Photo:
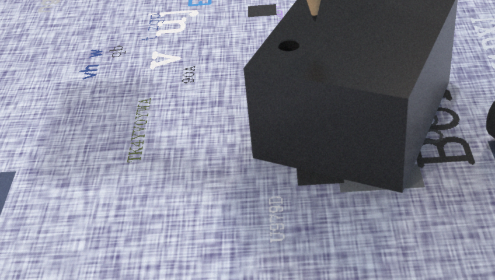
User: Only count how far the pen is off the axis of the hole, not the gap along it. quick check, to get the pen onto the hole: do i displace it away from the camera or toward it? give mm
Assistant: toward the camera, 1.8 mm
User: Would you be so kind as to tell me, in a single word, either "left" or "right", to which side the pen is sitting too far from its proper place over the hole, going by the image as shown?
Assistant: right
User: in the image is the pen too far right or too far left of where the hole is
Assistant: too far right
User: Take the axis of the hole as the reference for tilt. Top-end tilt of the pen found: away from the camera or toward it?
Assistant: The top end is tilted 10° away from the camera.
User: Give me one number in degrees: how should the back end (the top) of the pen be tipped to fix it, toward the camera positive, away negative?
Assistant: +10°
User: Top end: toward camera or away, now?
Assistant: away
